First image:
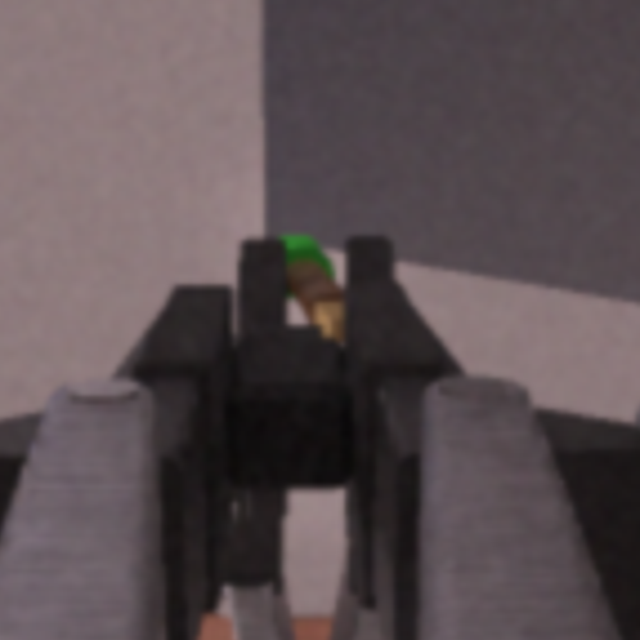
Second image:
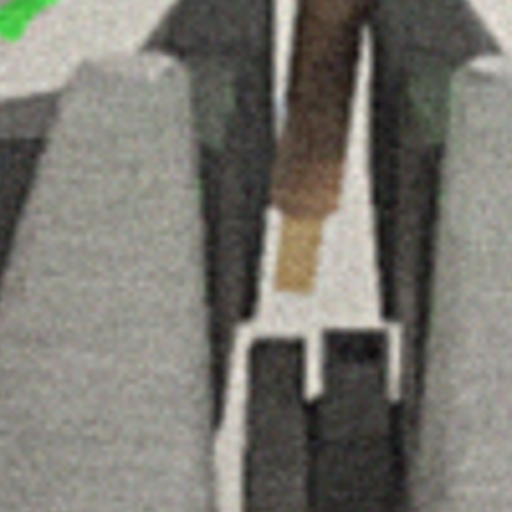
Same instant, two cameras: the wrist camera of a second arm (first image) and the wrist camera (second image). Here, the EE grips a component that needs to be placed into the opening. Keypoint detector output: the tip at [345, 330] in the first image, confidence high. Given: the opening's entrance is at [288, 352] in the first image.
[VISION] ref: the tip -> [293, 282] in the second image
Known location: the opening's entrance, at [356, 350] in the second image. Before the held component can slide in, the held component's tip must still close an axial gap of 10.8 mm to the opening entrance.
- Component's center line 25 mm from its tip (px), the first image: [320, 296]
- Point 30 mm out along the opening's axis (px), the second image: [364, 151]
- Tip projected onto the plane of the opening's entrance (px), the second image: [293, 348]
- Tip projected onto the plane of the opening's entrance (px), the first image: [350, 349]

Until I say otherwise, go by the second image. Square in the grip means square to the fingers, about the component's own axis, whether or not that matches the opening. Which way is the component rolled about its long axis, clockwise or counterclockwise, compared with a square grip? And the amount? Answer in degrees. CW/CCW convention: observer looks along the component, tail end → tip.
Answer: Hard to tell from this view: probably between 25° clockwise and 4° counterclockwise. A closer look or another angle would help.

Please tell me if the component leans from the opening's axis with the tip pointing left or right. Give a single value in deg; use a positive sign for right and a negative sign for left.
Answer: -5

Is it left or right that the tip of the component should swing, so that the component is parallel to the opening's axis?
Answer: Right

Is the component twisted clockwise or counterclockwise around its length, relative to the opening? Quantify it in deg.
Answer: Can't tell exactly from this view: somewhere between 16° clockwise and 13° counterclockwise. I'd look again from closer, or from another side.

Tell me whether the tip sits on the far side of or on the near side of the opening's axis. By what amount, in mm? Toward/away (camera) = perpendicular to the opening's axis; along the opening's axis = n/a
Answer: Far side, 0.2 mm

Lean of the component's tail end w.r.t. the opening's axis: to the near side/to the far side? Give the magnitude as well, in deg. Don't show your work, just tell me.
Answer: 0°

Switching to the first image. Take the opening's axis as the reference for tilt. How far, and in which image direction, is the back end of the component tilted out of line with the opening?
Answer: 5° to the left

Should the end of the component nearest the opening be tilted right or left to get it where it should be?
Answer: left
